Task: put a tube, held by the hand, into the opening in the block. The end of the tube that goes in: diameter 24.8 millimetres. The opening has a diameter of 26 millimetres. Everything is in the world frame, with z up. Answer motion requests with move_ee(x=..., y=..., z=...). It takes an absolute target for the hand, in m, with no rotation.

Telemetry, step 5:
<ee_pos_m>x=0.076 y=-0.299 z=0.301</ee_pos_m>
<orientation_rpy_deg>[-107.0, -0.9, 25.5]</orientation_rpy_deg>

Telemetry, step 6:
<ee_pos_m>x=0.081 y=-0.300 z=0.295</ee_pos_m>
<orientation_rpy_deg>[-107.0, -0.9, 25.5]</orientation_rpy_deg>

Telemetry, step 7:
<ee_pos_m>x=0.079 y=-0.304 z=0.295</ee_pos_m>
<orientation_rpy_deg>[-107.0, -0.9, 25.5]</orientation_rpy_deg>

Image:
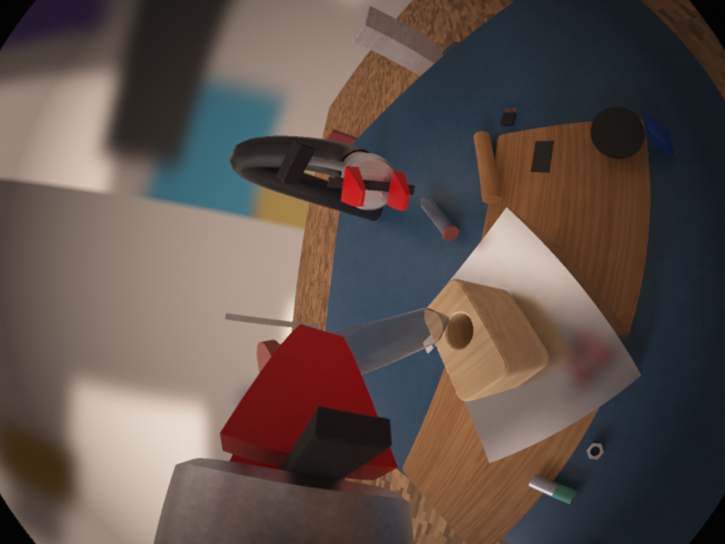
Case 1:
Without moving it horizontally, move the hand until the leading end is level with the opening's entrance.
move_ee(x=0.079, y=-0.304, z=0.285)
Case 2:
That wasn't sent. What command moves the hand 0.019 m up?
move_ee(x=0.079, y=-0.304, z=0.314)
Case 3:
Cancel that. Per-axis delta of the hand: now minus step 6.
x=-0.002 y=-0.004 z=0.000
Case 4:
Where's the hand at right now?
x=0.079 y=-0.304 z=0.295
